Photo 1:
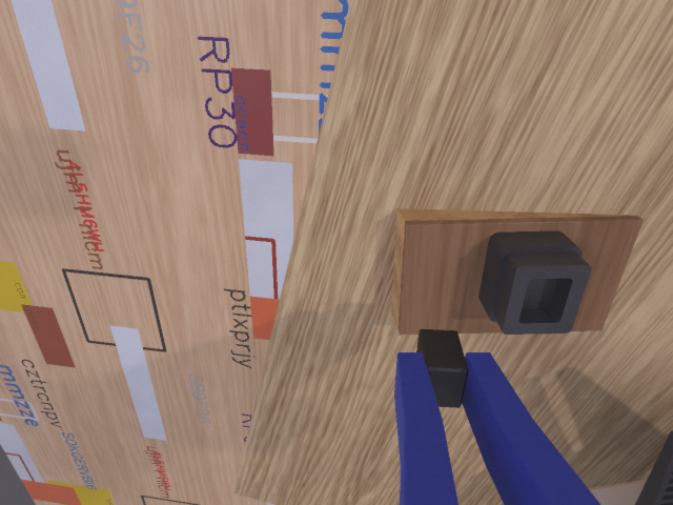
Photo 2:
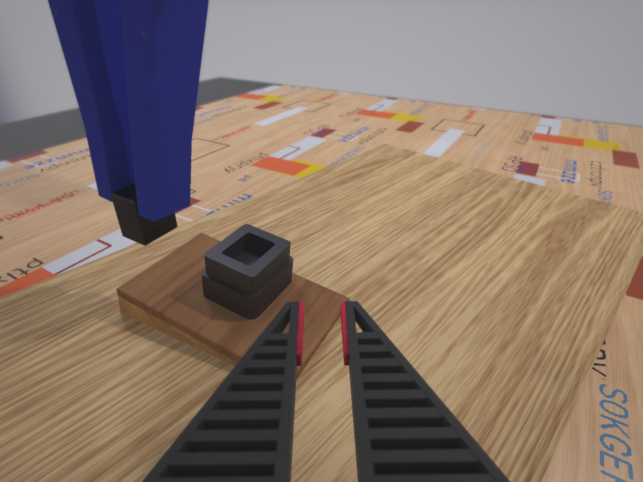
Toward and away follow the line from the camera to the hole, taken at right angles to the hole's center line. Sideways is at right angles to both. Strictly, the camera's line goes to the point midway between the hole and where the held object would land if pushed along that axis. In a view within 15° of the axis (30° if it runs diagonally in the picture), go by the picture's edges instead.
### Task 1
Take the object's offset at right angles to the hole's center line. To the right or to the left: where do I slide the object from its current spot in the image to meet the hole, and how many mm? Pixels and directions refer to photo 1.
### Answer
To the right, 44.8 mm
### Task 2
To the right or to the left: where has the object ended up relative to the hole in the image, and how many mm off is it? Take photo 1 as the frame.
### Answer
To the left, 44.8 mm
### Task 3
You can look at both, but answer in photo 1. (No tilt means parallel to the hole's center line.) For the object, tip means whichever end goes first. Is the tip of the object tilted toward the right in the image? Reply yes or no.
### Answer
yes
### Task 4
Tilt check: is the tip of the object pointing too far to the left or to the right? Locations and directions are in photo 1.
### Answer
right
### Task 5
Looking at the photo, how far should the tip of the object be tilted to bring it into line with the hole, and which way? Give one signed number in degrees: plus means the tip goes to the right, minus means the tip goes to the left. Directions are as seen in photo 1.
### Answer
-4°
